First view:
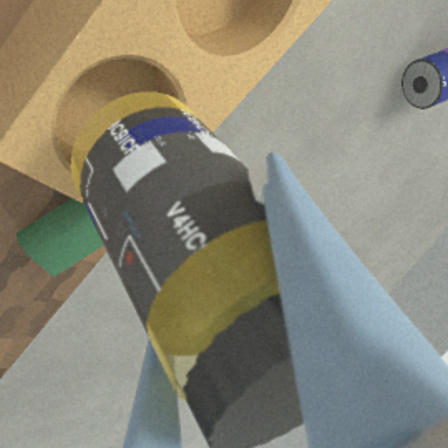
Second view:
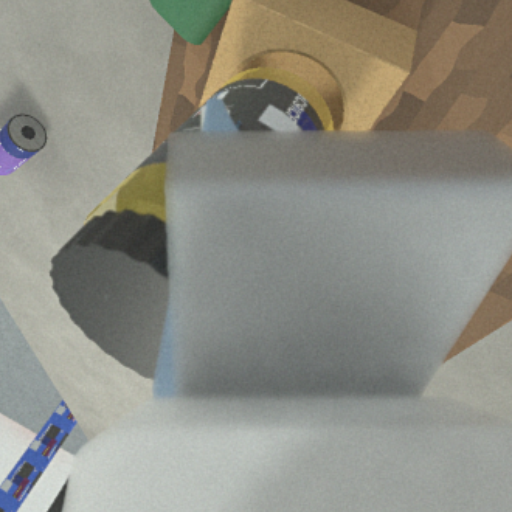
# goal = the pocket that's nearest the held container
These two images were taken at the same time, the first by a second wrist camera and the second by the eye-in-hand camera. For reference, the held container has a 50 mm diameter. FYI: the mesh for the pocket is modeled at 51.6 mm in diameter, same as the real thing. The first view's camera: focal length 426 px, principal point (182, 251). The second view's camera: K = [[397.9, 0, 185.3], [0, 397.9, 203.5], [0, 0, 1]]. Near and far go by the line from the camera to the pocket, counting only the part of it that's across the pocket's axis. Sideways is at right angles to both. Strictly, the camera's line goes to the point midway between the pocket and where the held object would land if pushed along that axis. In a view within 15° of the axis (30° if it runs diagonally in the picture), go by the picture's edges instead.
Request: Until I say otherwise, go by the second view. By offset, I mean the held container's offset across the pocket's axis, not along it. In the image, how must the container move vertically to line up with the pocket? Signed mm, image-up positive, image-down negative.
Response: -2.1 mm
